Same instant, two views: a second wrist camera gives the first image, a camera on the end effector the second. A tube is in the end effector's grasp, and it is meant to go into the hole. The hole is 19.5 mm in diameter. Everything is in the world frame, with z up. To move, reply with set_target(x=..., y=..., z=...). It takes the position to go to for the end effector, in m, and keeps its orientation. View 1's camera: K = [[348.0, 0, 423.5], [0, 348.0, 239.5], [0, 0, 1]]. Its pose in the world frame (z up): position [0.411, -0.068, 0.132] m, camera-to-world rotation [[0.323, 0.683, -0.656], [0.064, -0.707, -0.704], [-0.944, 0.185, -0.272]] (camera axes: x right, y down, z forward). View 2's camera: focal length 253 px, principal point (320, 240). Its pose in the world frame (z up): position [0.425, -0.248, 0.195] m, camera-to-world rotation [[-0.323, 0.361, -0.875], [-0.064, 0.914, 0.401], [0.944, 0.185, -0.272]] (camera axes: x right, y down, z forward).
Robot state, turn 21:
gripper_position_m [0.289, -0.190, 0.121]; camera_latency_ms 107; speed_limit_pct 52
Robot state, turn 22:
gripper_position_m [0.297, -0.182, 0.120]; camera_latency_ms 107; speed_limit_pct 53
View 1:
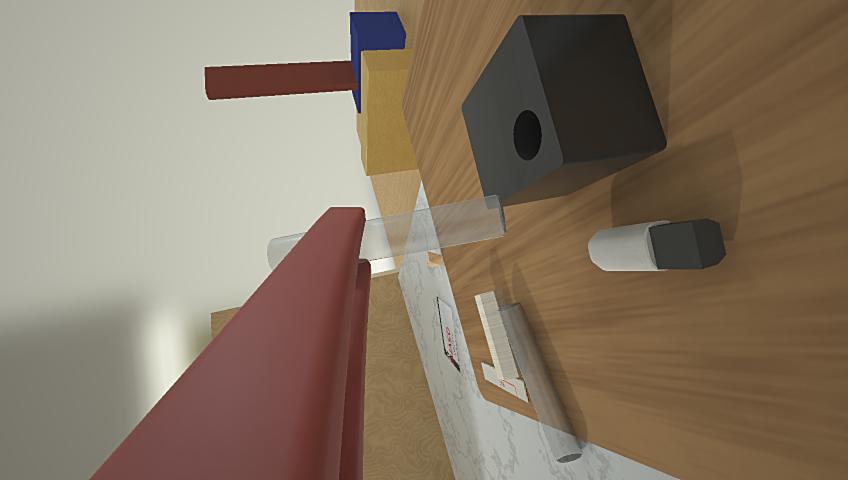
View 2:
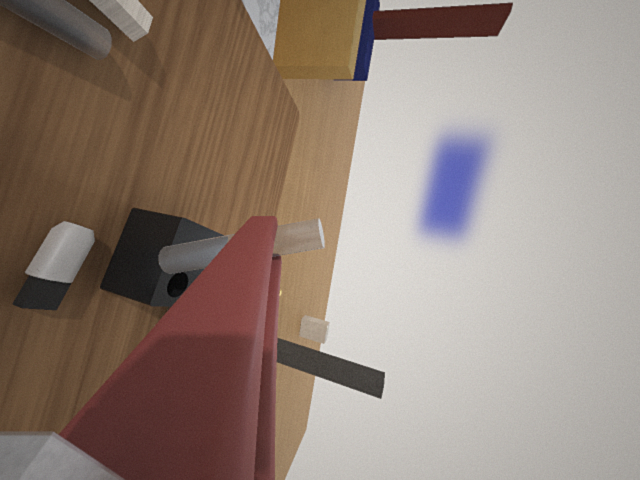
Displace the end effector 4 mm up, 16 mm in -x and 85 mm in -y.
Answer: set_target(x=0.281, y=-0.267, z=0.124)
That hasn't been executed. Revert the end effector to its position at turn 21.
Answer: set_target(x=0.289, y=-0.190, z=0.121)
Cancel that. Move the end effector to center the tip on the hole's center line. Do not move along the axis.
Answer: set_target(x=0.285, y=-0.153, z=0.120)
